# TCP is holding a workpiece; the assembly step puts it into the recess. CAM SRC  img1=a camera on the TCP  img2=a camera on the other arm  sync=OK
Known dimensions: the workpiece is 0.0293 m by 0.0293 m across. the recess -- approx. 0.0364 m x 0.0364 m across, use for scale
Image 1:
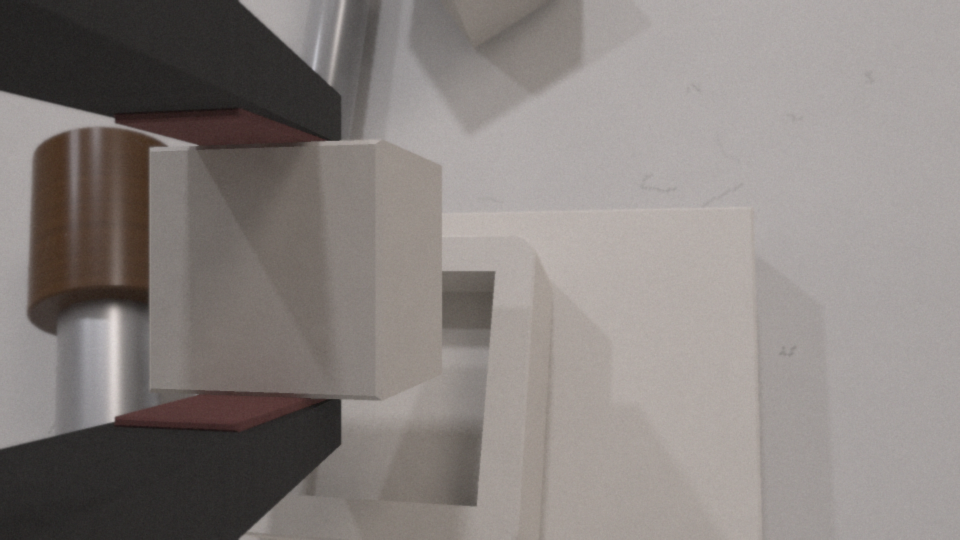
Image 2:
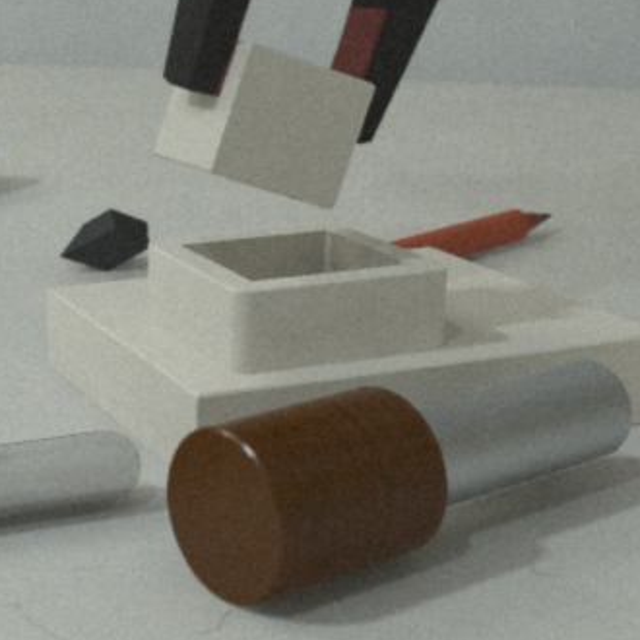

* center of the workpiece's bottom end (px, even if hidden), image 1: (345, 269)
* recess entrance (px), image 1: (374, 380)
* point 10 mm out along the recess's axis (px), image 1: (350, 364)
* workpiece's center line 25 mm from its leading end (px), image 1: (265, 269)
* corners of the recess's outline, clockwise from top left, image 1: (286, 271), (495, 270), (476, 506), (249, 492)
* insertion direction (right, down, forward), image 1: [0.23, 0.34, 0.91]
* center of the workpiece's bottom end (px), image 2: (240, 182)
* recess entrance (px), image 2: (291, 254)
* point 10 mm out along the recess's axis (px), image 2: (292, 208)
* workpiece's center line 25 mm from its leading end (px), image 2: (279, 65)
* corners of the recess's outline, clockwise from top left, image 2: (179, 245), (325, 230), (411, 263), (252, 281)
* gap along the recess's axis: 17 mm
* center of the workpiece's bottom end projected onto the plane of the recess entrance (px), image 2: (239, 259)
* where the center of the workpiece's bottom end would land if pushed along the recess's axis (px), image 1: (383, 305)
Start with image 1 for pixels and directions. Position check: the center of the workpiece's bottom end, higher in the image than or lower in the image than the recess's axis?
higher
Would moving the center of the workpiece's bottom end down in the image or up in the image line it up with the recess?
down
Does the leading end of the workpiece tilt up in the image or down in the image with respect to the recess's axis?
up
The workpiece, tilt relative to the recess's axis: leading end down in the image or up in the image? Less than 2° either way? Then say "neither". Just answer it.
up
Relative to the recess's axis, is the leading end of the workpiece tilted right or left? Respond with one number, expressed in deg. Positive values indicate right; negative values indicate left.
0
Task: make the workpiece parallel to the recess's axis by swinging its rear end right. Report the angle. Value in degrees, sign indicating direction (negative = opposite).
0
